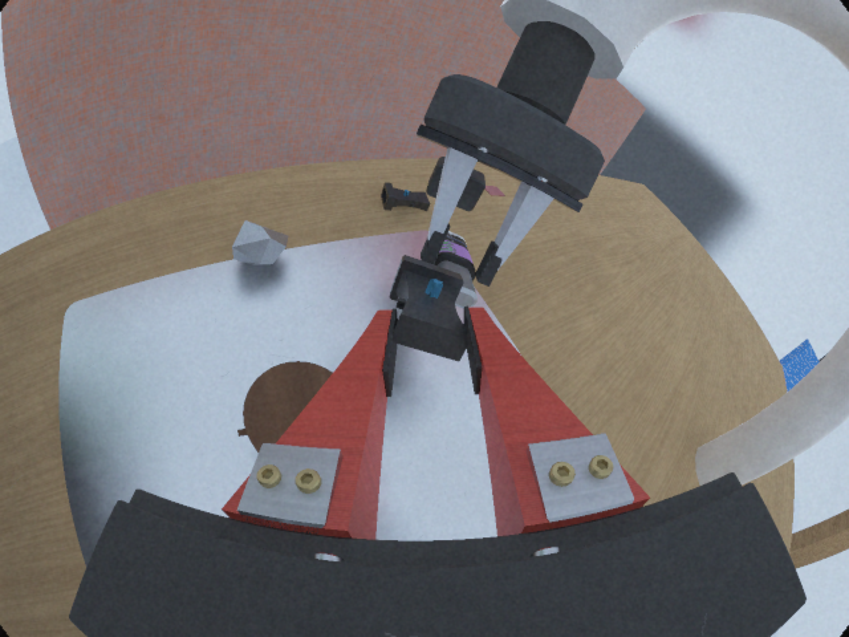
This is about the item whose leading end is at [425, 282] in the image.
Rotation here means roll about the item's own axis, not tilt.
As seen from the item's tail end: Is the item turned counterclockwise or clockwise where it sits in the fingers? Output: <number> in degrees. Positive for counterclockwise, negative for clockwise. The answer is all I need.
-23
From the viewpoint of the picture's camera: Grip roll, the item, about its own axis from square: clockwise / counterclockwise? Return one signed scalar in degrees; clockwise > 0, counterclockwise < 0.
+23
